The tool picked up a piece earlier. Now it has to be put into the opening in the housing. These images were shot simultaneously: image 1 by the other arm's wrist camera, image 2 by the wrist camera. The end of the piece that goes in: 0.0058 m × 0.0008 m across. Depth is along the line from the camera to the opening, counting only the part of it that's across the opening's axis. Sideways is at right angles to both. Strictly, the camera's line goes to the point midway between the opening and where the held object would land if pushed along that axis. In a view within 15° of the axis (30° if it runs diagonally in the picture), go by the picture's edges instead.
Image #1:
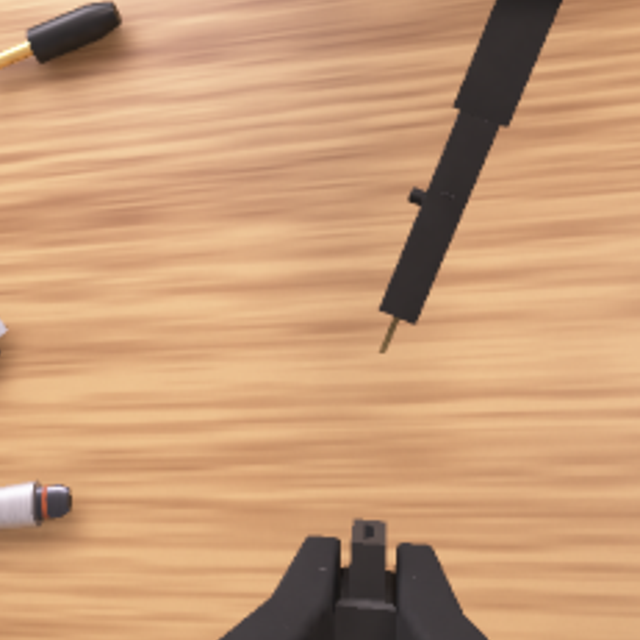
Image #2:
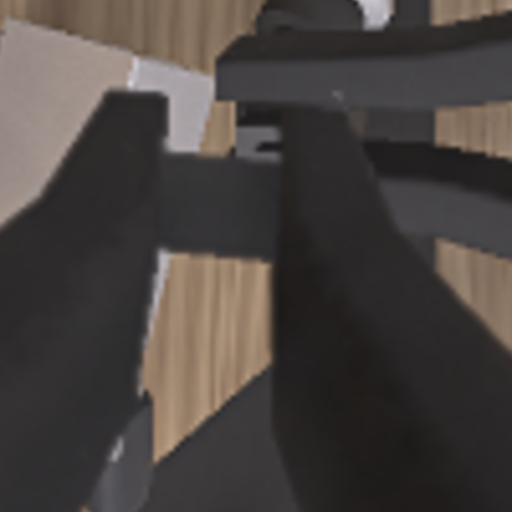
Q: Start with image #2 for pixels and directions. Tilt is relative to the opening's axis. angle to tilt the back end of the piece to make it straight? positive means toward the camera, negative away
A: -22.4°
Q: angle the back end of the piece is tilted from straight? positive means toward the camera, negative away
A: +22.4°
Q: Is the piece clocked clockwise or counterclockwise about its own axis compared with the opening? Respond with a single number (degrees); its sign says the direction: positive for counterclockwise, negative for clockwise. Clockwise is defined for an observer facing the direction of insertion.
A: -4.3
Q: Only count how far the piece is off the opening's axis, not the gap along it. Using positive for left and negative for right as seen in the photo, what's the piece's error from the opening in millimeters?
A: +2 mm
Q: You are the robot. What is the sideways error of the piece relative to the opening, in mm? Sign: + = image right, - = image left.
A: -2 mm
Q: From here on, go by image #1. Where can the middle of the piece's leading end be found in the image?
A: (383, 348)
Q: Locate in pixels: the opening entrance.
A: (369, 531)
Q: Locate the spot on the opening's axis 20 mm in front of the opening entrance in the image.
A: (376, 370)
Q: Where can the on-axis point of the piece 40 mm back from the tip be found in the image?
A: (516, 29)
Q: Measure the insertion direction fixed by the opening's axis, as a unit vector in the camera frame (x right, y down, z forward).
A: [-0.04, 1.00, 0.06]
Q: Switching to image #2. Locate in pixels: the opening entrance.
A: (280, 146)
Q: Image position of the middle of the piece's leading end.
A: (221, 205)
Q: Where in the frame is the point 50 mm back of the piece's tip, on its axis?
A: (218, 206)
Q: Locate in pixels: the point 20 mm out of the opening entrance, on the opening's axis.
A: (246, 206)
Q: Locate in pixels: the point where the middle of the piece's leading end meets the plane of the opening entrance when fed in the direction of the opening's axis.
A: (262, 139)
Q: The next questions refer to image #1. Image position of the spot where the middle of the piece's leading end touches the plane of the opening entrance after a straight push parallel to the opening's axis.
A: (375, 527)
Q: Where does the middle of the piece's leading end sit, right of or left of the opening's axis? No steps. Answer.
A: right
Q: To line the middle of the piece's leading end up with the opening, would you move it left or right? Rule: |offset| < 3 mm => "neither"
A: neither
